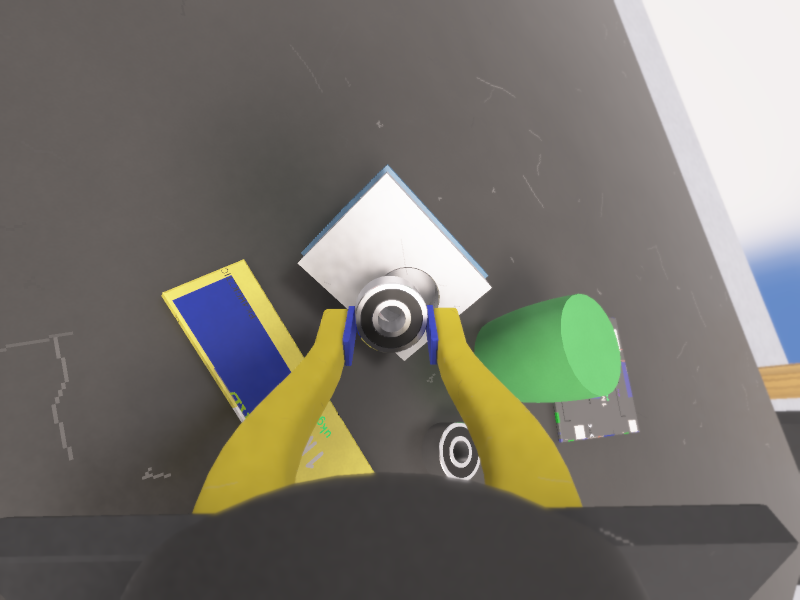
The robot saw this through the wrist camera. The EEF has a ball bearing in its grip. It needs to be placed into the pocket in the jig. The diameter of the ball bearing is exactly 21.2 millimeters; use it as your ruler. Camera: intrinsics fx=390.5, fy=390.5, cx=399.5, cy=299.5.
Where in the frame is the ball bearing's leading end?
(389, 309)
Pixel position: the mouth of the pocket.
(407, 298)
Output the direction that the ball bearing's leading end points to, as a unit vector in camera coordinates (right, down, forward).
[-0.09, -0.25, 0.96]
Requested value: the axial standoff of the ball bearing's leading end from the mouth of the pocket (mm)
12.4 mm
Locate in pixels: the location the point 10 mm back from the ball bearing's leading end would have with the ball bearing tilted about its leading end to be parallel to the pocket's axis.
(389, 322)
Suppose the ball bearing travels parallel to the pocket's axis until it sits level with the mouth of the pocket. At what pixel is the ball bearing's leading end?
(389, 295)
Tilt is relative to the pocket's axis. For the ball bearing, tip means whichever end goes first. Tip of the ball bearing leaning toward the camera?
No
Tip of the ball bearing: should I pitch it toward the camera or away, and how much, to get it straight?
Toward, 7°
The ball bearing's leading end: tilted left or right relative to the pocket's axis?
Left
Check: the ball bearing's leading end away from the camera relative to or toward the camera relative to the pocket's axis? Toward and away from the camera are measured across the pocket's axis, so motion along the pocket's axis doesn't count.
Toward
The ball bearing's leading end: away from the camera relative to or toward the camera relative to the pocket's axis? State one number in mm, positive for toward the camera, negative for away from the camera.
1.5
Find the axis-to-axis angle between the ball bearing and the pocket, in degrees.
8°
